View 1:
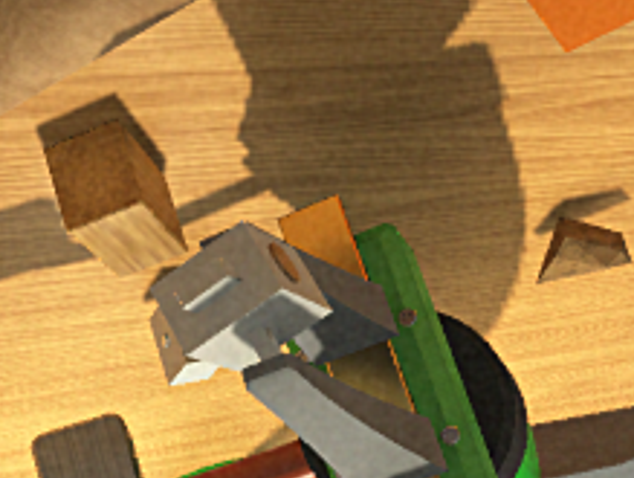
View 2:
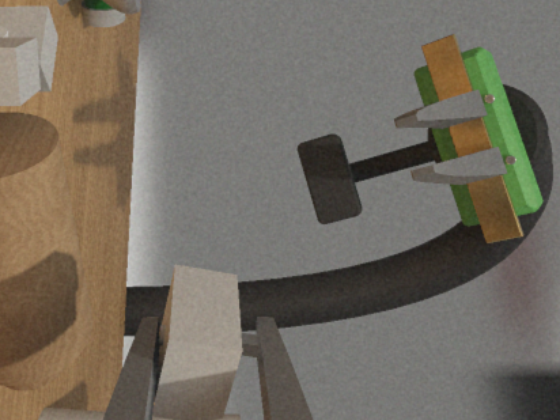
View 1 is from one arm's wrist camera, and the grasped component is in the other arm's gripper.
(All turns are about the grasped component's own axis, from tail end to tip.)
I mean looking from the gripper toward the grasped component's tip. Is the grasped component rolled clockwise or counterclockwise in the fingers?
Clockwise

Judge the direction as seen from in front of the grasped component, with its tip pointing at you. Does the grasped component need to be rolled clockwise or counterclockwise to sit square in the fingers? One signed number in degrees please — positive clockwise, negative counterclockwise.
12

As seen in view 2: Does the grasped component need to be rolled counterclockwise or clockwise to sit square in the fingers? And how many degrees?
Counterclockwise, 12 degrees

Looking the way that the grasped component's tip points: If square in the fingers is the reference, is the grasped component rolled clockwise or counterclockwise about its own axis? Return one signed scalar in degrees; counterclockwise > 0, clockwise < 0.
-12
